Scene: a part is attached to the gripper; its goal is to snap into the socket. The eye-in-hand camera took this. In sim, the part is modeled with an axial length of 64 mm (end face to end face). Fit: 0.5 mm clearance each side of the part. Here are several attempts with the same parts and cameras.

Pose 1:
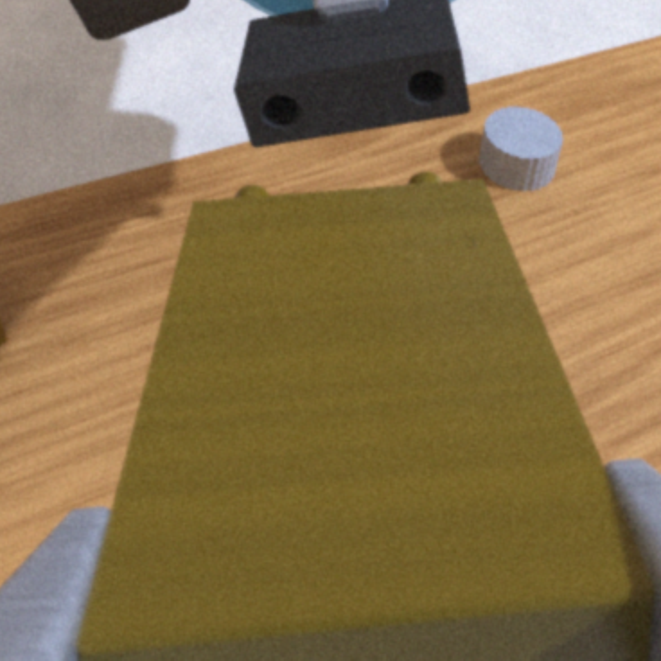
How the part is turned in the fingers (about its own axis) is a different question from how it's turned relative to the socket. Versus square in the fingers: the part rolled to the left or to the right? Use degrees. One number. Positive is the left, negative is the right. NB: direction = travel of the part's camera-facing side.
0.0
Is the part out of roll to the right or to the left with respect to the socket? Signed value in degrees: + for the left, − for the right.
-8.2
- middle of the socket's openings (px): (352, 99)
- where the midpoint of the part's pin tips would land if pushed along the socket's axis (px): (340, 108)

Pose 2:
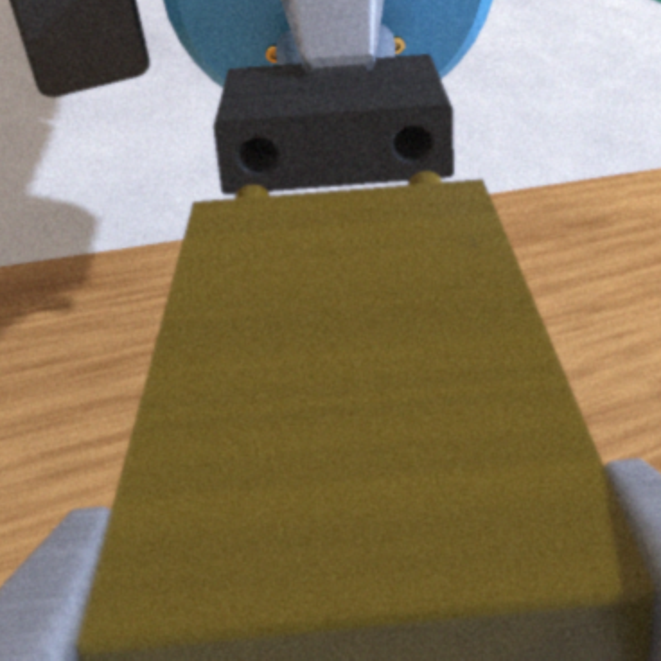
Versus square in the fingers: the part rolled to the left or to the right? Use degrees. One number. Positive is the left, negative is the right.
0.0
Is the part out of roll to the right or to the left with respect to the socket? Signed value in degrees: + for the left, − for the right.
0.0
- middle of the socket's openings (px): (335, 150)
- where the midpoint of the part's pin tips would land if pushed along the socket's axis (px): (335, 150)

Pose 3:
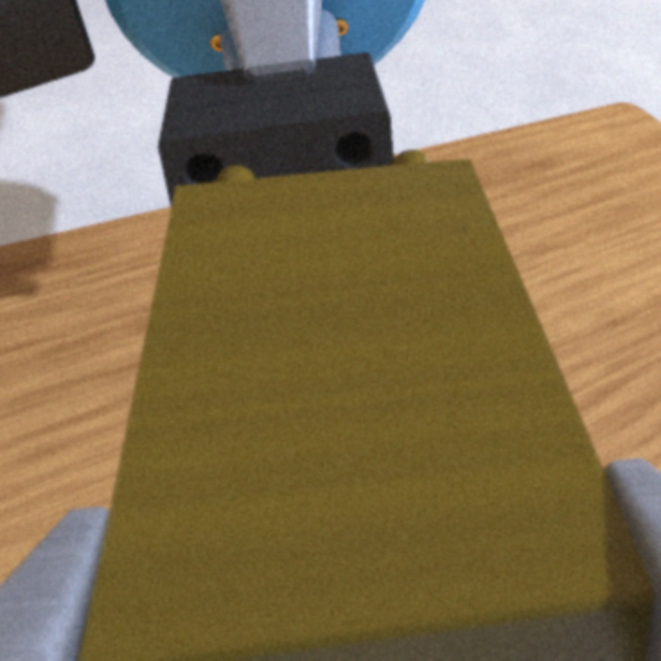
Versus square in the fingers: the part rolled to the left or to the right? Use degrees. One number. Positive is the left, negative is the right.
-0.1
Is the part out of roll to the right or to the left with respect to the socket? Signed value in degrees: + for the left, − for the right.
-2.0
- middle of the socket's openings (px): (279, 160)
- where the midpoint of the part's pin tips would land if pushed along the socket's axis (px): (314, 113)

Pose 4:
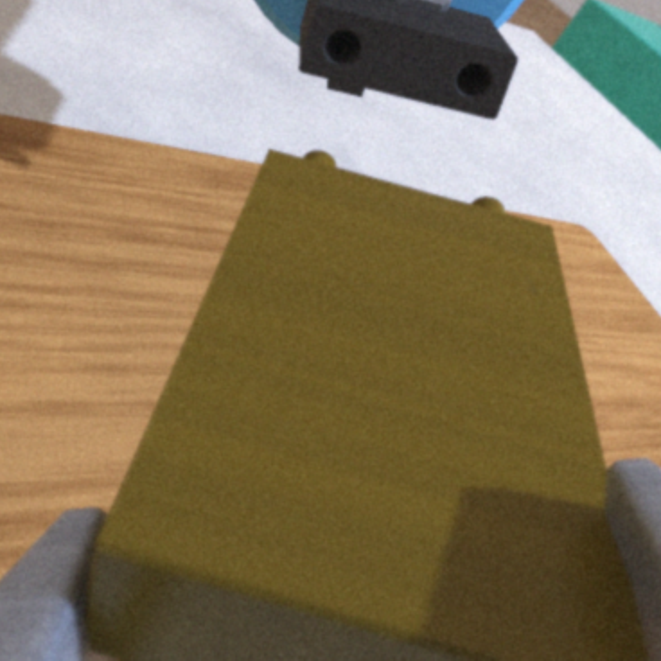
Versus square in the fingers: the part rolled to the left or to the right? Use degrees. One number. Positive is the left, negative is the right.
-17.0
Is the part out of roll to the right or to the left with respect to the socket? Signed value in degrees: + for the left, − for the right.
+2.4
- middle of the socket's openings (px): (409, 64)
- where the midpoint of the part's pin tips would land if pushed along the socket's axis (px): (382, 98)

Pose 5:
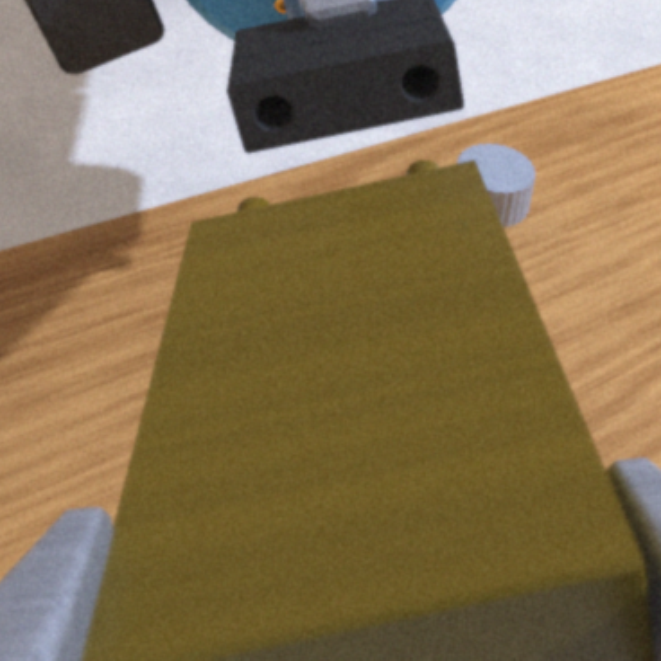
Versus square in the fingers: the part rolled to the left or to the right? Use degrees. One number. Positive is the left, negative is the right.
+8.9
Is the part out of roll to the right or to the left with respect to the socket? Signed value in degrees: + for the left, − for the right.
+0.9
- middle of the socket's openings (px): (347, 98)
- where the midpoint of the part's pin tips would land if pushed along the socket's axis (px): (332, 122)

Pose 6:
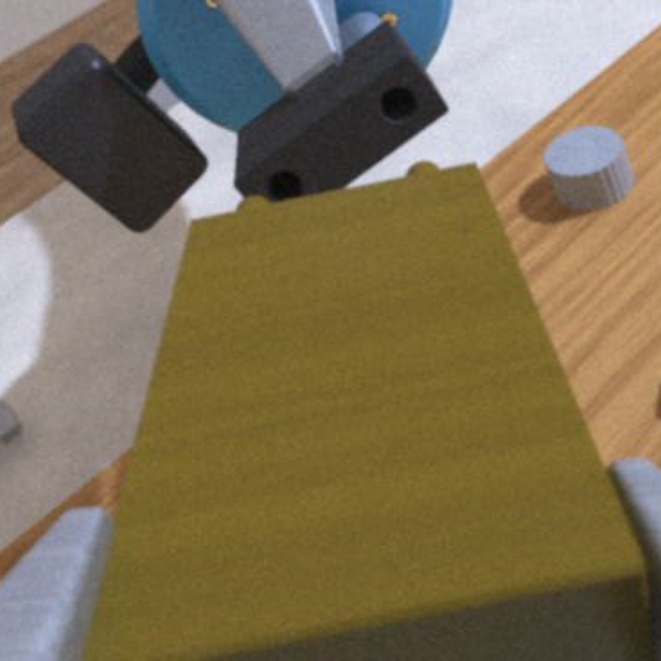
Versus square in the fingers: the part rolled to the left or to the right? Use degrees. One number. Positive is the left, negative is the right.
+8.0
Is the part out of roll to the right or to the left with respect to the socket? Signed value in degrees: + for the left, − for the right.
-25.1
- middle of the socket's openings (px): (341, 147)
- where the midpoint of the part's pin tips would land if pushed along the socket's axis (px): (326, 129)

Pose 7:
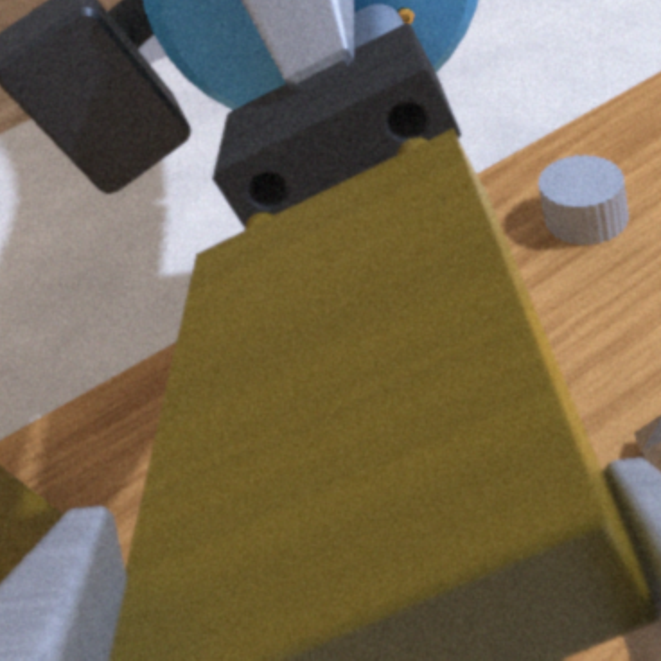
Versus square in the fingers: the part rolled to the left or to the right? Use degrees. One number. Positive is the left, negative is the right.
+24.1
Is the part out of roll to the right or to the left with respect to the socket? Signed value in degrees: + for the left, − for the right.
0.0
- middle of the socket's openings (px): (336, 156)
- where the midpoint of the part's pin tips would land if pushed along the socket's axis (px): (336, 155)

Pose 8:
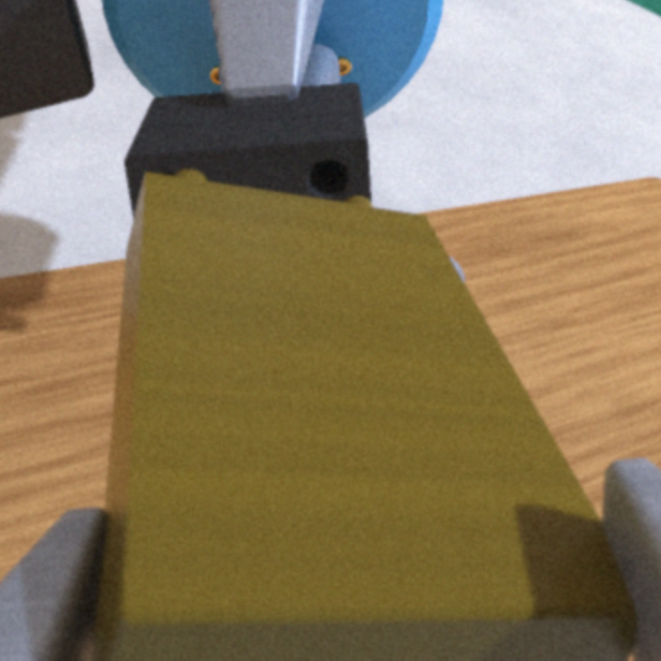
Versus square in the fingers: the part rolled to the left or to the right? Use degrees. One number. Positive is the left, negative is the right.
-20.3
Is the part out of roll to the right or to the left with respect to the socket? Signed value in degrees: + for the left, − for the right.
-20.2
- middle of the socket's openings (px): (250, 184)
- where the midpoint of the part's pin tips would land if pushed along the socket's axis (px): (276, 160)
